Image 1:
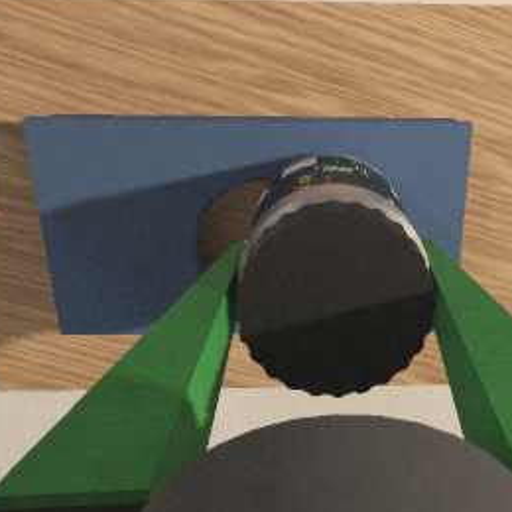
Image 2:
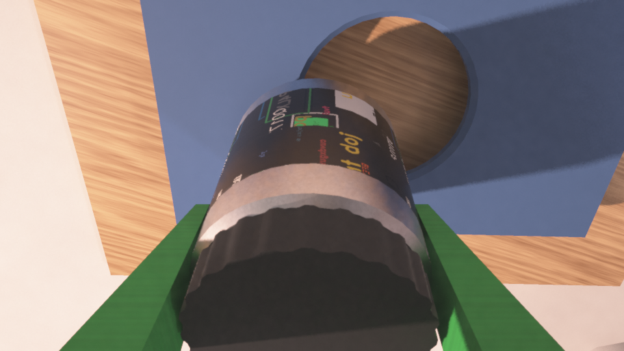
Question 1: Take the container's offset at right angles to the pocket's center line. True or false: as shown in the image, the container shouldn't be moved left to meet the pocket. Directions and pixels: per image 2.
True
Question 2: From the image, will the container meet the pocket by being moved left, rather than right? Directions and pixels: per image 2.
No
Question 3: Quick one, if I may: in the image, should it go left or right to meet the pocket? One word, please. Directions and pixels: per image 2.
right
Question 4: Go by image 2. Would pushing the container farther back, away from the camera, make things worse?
Yes
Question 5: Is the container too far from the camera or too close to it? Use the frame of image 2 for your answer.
Too far from the camera, by 8.9 mm.
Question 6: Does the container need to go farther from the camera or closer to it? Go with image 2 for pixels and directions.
Closer to the camera, by 8.9 mm.
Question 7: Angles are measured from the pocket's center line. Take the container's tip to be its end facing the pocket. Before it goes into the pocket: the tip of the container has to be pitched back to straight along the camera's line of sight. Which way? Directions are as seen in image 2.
Away from the lens
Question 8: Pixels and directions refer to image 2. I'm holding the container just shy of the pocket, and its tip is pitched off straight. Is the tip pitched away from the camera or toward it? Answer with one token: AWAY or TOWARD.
TOWARD
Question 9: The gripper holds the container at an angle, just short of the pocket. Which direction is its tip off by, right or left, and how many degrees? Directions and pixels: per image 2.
Right, 3 degrees
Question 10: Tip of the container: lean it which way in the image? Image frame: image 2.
Left
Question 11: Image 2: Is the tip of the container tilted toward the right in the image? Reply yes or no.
yes
